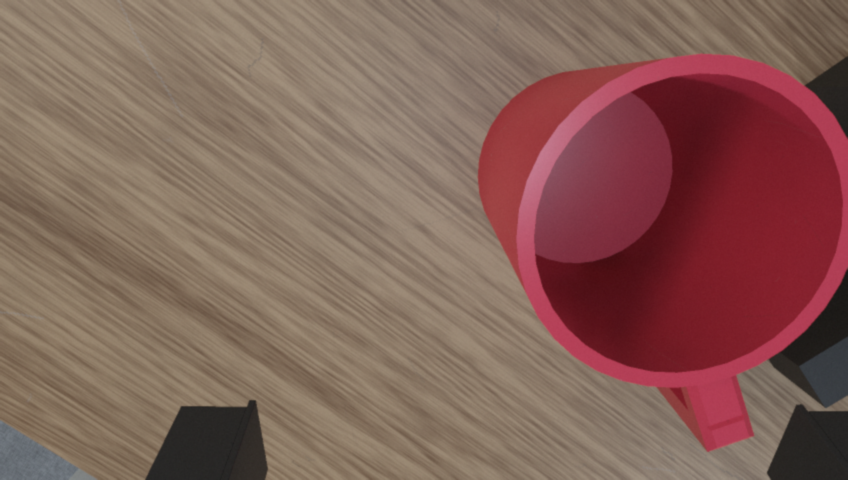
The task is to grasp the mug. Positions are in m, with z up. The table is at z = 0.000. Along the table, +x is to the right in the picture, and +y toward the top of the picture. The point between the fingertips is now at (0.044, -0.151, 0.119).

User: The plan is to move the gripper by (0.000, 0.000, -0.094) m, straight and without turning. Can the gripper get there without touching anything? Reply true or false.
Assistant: false

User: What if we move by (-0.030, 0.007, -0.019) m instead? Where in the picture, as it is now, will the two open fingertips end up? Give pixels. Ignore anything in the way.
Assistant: (124, 343) and (564, 347)

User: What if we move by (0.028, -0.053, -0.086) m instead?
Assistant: (431, 427) and (683, 429)

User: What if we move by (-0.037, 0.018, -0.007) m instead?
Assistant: (39, 310) and (543, 314)

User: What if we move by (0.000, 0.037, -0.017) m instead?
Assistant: (275, 183) and (752, 188)
